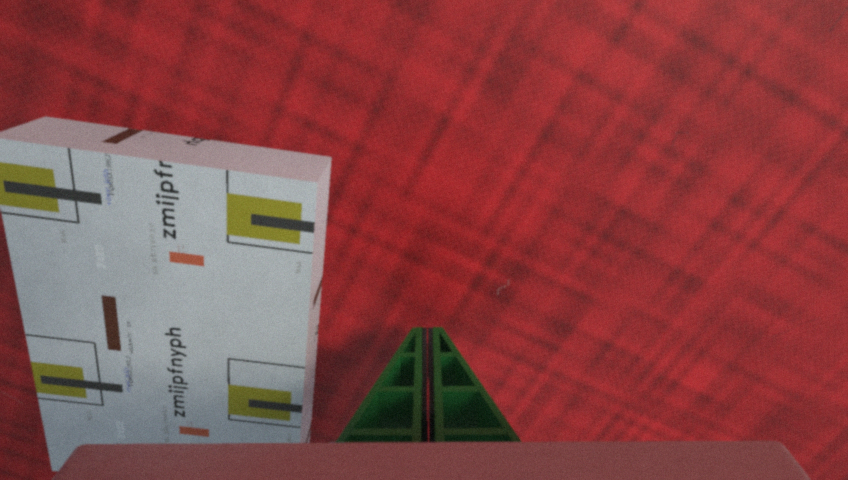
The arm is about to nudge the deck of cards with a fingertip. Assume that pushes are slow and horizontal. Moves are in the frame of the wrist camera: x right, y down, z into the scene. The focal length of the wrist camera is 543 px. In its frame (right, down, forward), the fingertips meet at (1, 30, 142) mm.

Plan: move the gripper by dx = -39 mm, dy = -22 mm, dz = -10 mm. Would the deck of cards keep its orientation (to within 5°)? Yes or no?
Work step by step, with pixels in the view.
The push goes from (427, 354) to (266, 273).
In the view, it goes mostly left.
The center of mass is at (182, 324). Projected to the push's height, it's at (179, 328).
The push's line passes above the center of mass.
Pushing left, above the center of mass, turns it counterclockwise.
Answer: No

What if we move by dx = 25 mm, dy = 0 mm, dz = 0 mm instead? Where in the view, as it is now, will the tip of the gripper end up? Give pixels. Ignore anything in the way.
(522, 354)
